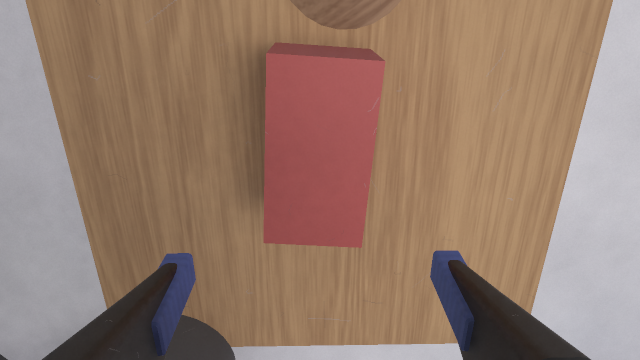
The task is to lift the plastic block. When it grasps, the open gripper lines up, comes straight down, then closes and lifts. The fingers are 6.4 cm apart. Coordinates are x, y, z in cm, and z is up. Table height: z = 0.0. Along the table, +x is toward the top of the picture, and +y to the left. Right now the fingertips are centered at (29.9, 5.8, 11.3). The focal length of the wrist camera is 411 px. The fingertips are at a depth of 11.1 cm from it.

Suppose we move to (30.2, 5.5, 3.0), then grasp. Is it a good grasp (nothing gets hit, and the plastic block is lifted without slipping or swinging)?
Yes

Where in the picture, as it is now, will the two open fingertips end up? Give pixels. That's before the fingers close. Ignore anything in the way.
(247, 150) and (389, 149)

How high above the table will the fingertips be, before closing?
3.0 cm
